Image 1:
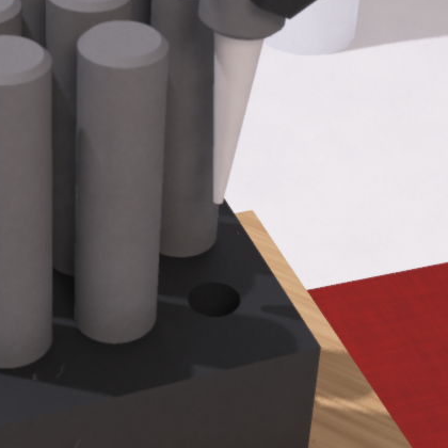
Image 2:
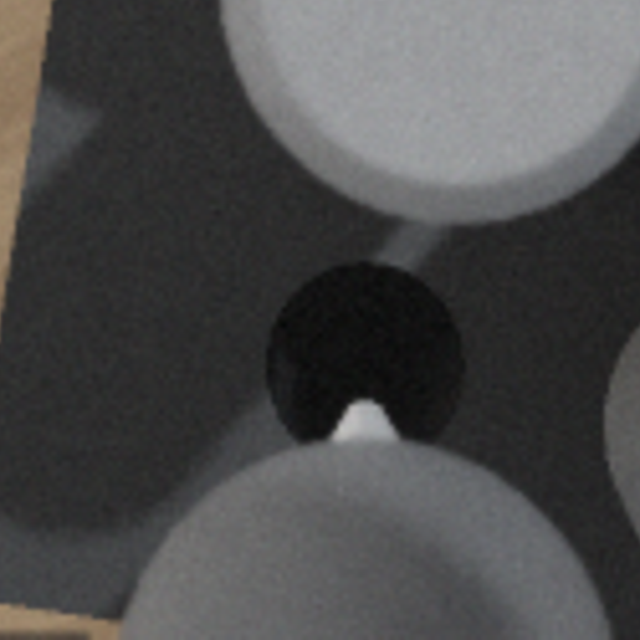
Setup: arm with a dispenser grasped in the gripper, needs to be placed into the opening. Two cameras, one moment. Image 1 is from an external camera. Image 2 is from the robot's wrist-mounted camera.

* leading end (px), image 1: (218, 201)
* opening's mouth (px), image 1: (214, 299)
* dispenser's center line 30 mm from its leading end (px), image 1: (241, 18)
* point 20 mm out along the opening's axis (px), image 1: (222, 192)
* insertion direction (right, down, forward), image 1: [-0.09, 0.87, 0.48]
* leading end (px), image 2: (365, 422)
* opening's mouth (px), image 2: (365, 365)
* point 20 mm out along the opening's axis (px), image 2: (365, 447)
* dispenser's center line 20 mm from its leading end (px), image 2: (365, 583)
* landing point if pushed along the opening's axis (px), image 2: (364, 350)
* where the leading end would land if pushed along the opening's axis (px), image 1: (210, 300)

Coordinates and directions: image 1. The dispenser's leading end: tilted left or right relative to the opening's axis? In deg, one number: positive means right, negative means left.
-3

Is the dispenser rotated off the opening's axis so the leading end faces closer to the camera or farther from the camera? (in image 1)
closer

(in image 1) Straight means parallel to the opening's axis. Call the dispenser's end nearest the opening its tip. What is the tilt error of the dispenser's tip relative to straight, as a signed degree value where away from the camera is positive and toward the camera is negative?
-2°
